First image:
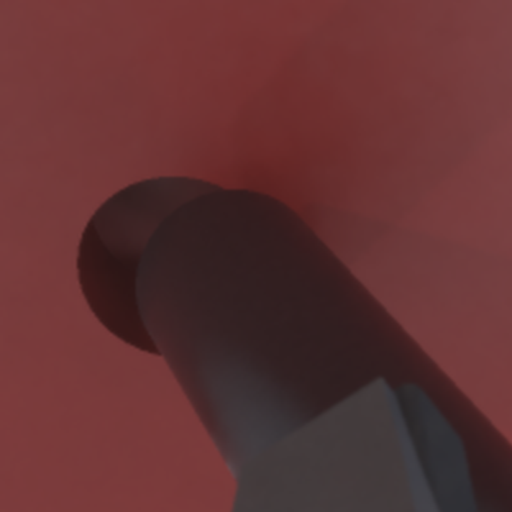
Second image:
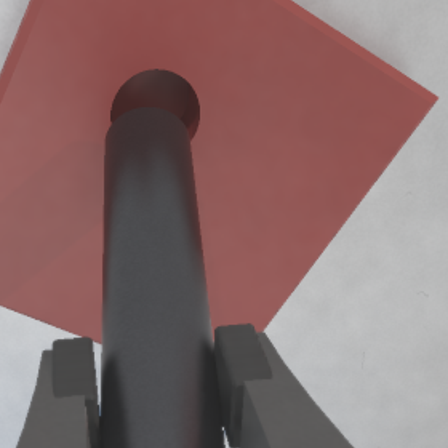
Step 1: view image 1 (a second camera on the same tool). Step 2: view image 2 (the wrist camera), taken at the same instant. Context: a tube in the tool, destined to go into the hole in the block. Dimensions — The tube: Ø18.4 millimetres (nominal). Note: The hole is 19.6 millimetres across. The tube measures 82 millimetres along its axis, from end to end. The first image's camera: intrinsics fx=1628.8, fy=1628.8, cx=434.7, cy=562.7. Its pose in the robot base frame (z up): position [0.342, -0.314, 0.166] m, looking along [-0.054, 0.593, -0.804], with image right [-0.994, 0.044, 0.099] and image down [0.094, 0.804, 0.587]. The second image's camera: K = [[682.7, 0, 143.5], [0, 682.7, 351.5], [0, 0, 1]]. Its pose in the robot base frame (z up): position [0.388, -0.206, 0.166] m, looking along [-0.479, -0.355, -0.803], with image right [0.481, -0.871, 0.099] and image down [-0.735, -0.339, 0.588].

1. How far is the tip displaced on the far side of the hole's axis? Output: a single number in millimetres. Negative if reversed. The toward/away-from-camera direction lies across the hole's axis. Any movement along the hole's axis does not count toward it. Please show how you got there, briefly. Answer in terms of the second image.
The second image: tip at (147, 145), hole at (155, 116)
The first image: tip at (230, 282), hole at (178, 270)
Let g be the gap along the axis, d the offset away from the second image's camera, and s the offset to the right in the second image
s ≈ -3.6 mm
In the second image it looks 4.9 mm out along the axis: 0.32 g + 0.95 d + 0.03 s = 4.9
In the first image it looks 0.8 mm out along the axis: 0.44 g - 0.76 d - 0.47 s = 0.8
Solving: g = 4.5 mm, d = 3.8 mm
=> 3.8
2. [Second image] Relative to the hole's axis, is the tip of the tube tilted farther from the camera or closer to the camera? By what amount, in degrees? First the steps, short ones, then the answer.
Tip at (147, 145)
50 mm back along its center line: (156, 322)
If it were straight, that would be at (180, 256)
The difference has a component of 60.9 px farther from the camera
At about 5.24 px/mm, that's 60.9 / 5.24 = 11.6 mm
Its rear end leans asin(11.6 / 50) = 13° that way, so its tip points closer to the camera
=> Closer, 13°
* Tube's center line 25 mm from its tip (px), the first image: (307, 385)
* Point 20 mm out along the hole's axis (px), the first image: (172, 370)
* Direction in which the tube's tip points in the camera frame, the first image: [-0.36, -0.48, 0.80]
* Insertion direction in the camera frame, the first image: [-0.10, -0.59, 0.80]
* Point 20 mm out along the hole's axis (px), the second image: (167, 148)
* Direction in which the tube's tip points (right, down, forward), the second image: [-0.03, -0.78, 0.62]
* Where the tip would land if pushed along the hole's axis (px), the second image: (145, 138)
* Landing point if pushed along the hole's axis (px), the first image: (230, 262)
